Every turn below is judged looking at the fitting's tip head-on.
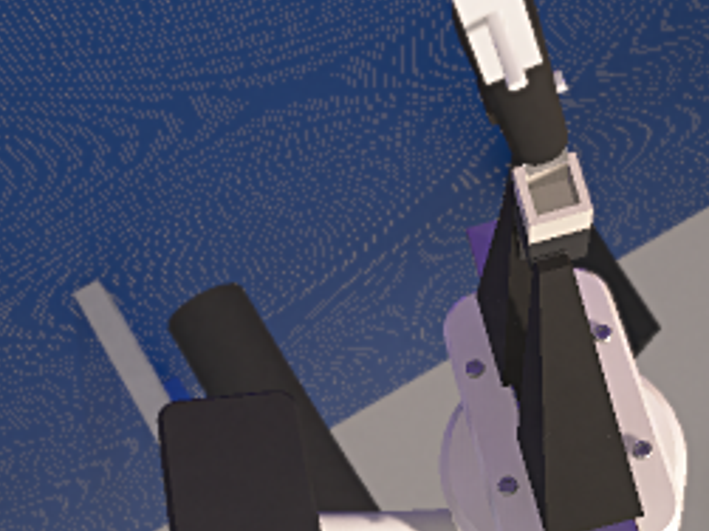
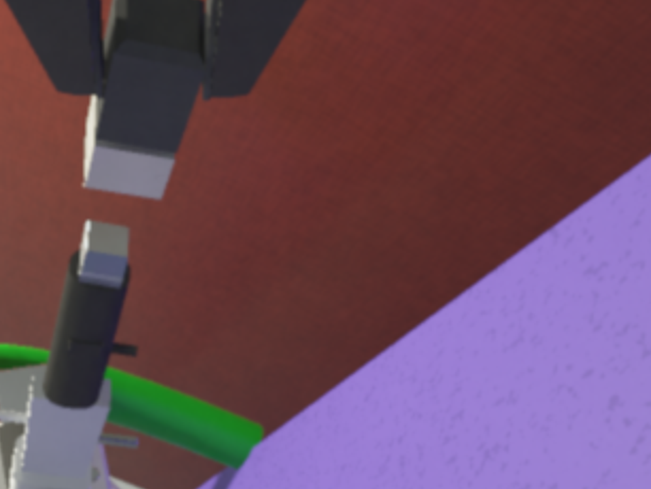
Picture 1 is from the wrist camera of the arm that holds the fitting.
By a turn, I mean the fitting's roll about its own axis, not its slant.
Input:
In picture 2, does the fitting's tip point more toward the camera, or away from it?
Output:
toward
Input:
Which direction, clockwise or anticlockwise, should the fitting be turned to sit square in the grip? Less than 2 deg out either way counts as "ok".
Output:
anticlockwise
